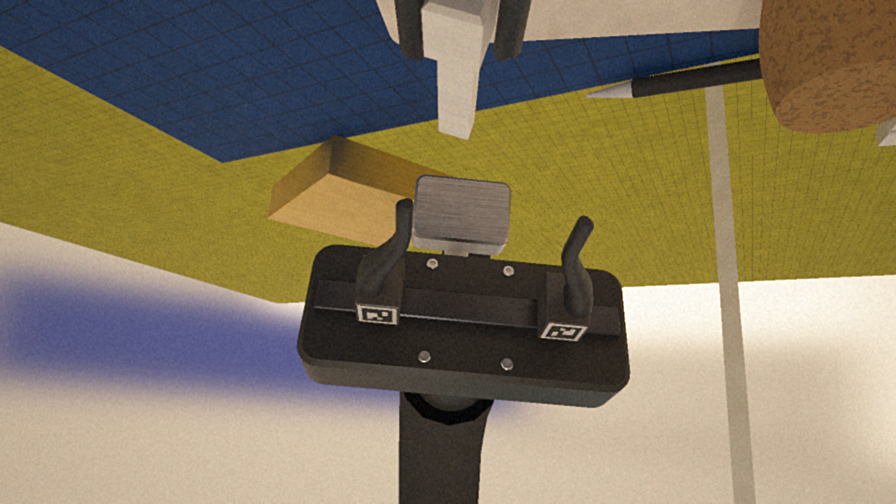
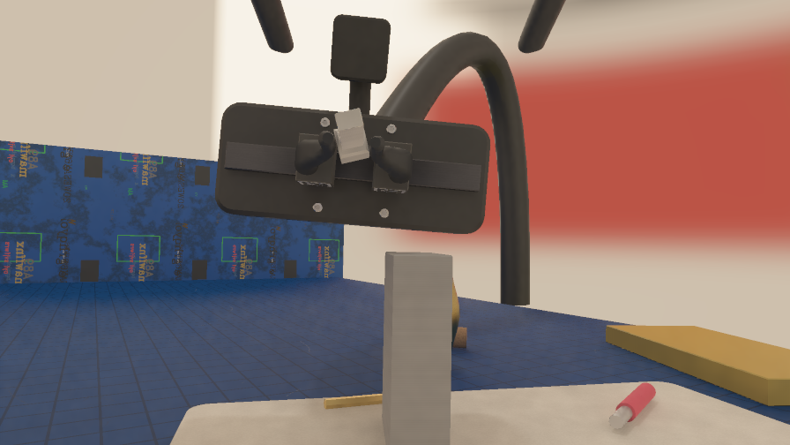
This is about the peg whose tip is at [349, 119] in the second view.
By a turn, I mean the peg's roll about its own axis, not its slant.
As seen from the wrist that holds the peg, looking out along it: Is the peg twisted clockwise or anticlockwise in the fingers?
Clockwise
